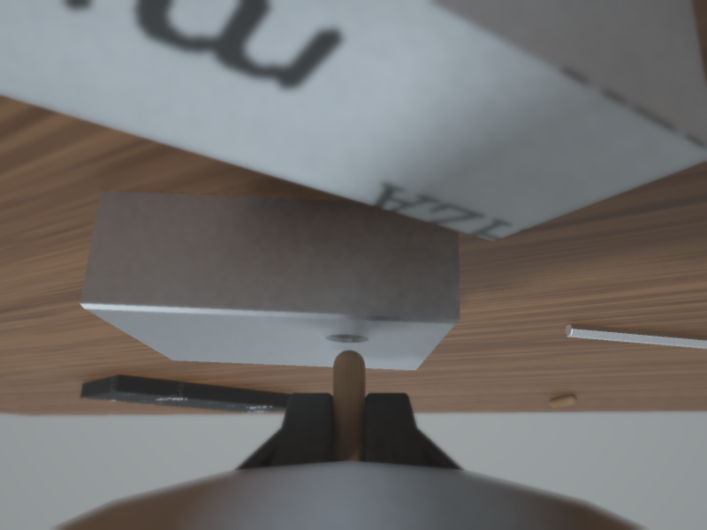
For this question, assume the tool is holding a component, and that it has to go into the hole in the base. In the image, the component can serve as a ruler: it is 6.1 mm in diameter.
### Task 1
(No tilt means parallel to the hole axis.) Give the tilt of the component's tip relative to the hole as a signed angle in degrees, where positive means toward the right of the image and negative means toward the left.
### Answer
-2°
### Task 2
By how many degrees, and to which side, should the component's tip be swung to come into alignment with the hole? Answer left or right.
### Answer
2 degrees, right
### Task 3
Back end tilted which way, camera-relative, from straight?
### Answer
Toward the camera.
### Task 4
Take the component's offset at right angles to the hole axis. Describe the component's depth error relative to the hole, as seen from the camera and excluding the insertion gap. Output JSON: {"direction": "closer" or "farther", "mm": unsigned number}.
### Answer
{"direction": "farther", "mm": 1.8}
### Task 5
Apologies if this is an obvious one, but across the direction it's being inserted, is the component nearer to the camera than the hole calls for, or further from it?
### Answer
further
